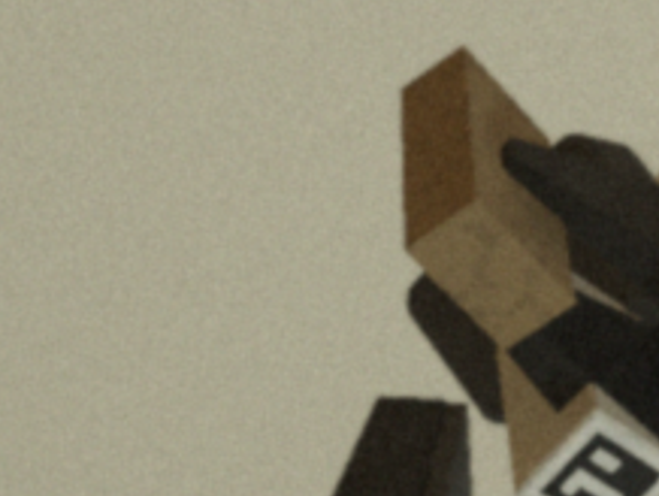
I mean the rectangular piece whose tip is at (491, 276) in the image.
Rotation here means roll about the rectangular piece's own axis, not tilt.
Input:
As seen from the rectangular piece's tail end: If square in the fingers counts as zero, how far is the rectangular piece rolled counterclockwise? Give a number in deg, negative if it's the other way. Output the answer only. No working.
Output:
12.2

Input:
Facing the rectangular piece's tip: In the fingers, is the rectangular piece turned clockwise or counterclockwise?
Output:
Clockwise

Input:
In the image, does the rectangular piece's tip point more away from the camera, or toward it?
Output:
Toward

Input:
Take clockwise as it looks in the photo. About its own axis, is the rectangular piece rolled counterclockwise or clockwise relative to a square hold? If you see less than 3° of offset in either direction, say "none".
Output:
Clockwise
